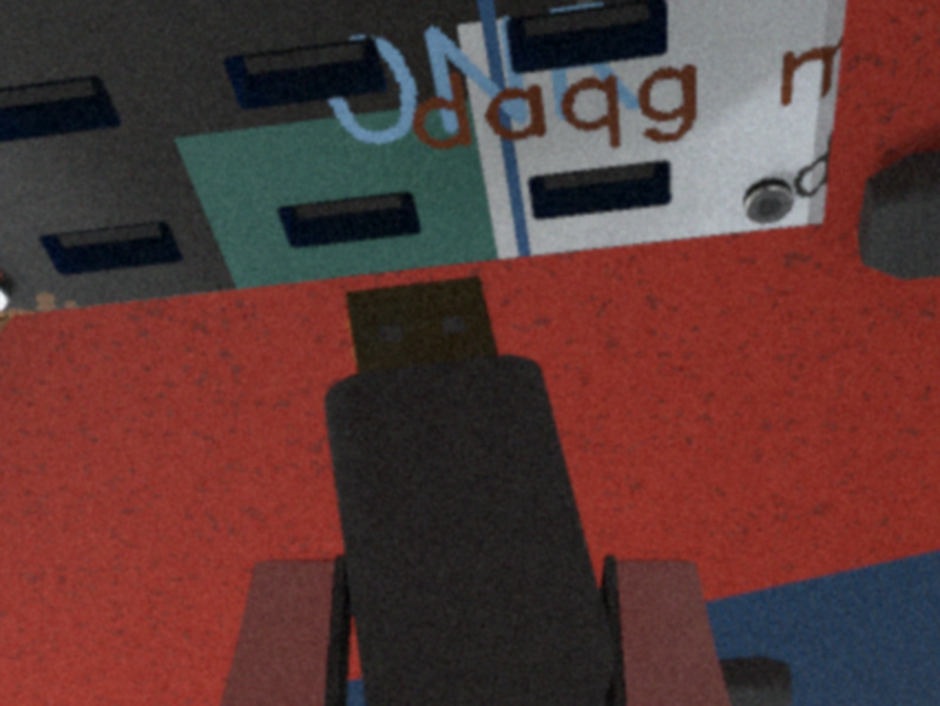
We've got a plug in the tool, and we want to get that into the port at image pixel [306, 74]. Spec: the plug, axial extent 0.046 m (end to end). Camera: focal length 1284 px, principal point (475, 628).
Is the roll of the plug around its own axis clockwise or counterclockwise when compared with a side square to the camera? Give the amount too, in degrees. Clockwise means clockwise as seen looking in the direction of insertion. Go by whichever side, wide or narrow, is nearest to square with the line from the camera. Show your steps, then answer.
Across its tip, its midline runs from (346, 308) to (480, 292)
Square to the camera, that would run from (347, 313) to (480, 287)
So it's rolled about 6° clockwise
So: 6 degrees clockwise

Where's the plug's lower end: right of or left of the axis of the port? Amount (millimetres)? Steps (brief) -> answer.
Tip at (413, 300), port at (306, 74)
Gap along the axis ≈ 8.7 mm
Pushed straight in, it lands at (416, 230)
Its miss has a component of 119.3 px right
Scale that way ≈ 11.61 px/mm
Offset = 119.3 / 11.61 = 10.3 mm
So: 10.3 mm right

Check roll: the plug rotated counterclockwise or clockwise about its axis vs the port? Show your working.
Across its tip, its midline runs from (346, 308) to (480, 292)
Matched to the port, that would run from (348, 315) to (479, 285)
So it's rolled about 9° clockwise
So: Clockwise

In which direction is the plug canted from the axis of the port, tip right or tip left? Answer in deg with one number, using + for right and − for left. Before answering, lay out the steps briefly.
Tip at (413, 300)
30 mm back along its center line: (468, 579)
If it were straight, that would be at (404, 586)
The difference has a component of 63.3 px right
At about 12.98 px/mm, that's 63.3 / 12.98 = 4.9 mm
Its back end leans asin(4.9 / 30) = 9° that way, so its tip points left
So: -9

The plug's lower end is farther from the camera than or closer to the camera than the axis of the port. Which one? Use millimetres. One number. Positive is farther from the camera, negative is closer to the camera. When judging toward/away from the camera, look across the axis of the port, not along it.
15.2

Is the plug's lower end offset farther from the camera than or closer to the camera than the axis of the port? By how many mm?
15.2 mm farther

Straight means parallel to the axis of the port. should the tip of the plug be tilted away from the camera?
no

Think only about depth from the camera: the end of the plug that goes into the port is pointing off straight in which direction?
Away from the camera
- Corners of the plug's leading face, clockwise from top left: (344, 289), (480, 273), (480, 310), (348, 326)
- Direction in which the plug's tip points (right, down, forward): [-0.17, -0.84, 0.51]
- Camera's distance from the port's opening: 11.4 cm
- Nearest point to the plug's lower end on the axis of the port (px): (298, 147)
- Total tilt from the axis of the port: 10 degrees
